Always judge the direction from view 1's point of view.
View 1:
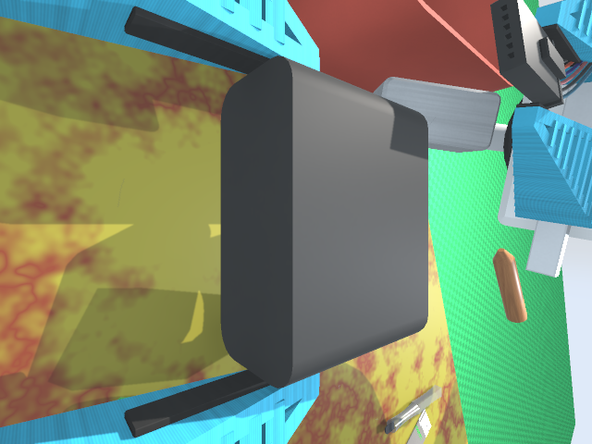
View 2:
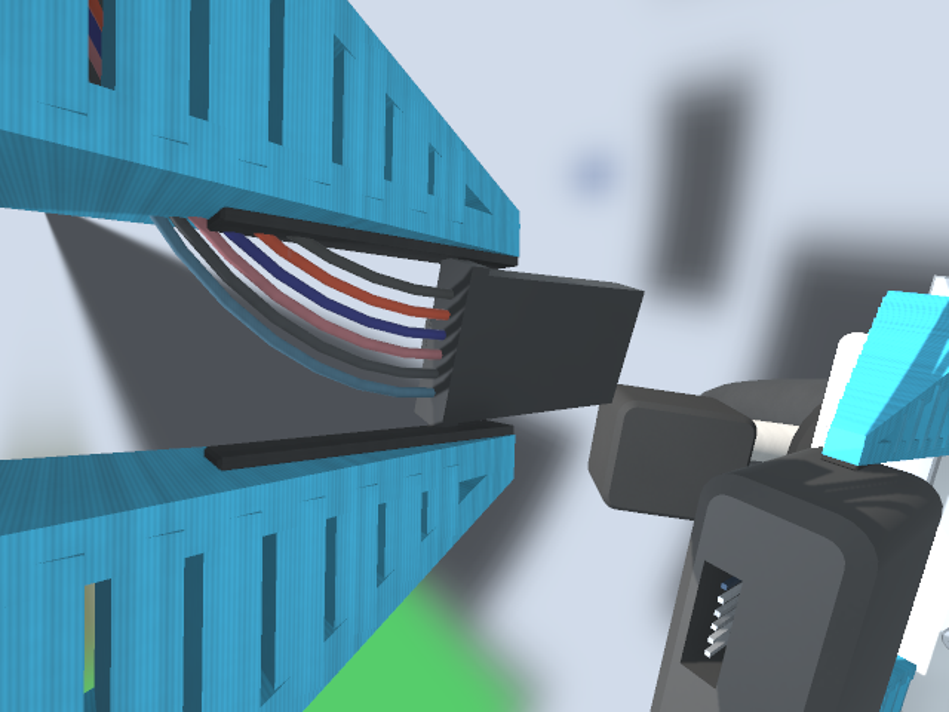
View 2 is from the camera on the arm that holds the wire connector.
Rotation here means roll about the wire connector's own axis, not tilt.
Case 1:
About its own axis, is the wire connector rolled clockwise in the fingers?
no
